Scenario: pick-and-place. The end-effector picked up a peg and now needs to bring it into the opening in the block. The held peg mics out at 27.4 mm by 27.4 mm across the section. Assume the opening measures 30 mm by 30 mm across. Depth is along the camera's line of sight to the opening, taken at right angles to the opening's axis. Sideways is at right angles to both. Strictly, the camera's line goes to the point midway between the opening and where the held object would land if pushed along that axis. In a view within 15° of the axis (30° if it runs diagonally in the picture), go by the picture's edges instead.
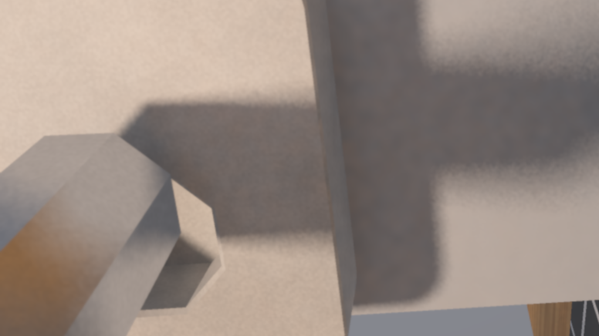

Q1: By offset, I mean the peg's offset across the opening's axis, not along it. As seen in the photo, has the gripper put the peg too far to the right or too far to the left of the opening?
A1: It has put it too far to the left.
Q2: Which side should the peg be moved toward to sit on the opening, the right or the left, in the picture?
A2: right
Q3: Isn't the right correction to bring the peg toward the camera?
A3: No
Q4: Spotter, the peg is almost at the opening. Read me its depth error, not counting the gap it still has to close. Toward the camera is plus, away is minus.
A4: +9.1 mm
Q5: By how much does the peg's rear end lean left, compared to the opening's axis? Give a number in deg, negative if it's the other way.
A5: -5
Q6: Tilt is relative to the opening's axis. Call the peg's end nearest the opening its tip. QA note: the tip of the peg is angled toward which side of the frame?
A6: Left
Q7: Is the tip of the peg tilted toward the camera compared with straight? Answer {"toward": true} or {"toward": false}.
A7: {"toward": true}
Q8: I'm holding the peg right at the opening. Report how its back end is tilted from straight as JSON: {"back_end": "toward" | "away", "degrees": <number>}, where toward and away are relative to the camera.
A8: {"back_end": "away", "degrees": 2}
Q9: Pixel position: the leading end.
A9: (96, 207)
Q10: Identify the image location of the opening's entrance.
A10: (139, 245)
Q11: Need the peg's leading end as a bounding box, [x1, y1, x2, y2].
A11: [10, 133, 179, 275]
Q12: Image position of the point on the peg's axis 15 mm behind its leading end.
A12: (56, 256)
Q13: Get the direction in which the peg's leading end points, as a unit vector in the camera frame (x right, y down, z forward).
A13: [-0.01, -0.37, 0.93]
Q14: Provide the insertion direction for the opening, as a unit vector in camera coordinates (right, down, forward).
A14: [0.02, -0.28, 0.96]
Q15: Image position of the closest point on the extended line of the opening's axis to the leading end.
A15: (111, 278)
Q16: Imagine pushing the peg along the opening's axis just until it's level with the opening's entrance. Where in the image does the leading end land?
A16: (126, 179)
